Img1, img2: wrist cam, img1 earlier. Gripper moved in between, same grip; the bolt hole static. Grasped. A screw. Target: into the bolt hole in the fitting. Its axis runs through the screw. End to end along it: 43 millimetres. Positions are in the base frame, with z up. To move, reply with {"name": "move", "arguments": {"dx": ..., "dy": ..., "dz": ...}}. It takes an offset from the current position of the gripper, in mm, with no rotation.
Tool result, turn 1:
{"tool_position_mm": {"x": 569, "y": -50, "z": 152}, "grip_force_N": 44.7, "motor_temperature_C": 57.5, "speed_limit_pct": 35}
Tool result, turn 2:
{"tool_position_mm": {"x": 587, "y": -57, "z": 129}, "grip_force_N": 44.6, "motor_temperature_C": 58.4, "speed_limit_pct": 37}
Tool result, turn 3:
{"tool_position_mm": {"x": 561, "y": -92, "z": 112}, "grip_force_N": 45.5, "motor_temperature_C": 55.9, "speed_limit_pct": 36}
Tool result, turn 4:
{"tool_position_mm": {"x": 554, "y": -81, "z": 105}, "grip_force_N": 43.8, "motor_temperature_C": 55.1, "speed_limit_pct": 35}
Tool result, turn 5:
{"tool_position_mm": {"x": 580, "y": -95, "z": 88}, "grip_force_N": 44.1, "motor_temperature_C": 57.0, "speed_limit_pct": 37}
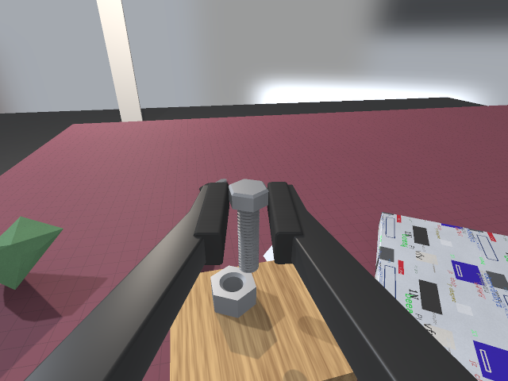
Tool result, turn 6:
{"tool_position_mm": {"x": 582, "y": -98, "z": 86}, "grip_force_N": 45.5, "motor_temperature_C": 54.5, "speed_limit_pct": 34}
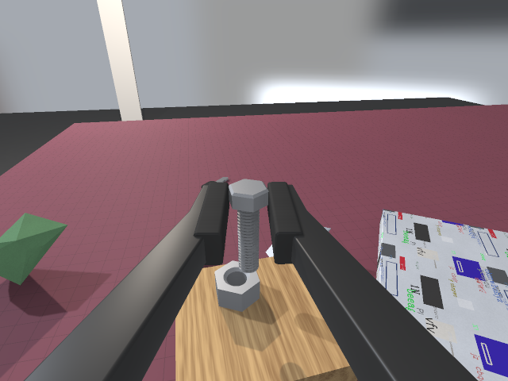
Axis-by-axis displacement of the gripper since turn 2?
{"x": -5, "y": -41, "z": -43}
